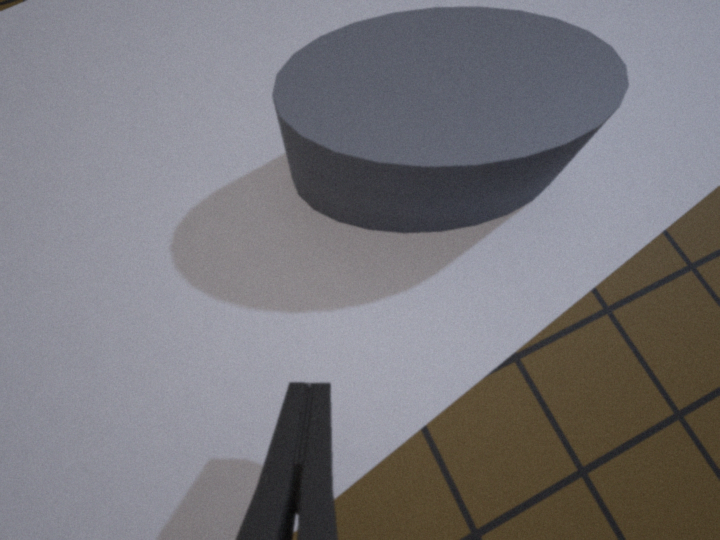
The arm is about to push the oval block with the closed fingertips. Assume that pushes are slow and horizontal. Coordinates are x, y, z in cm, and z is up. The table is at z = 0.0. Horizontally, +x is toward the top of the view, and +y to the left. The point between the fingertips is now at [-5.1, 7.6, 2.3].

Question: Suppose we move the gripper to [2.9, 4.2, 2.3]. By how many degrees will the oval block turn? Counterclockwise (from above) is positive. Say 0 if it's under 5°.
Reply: 0
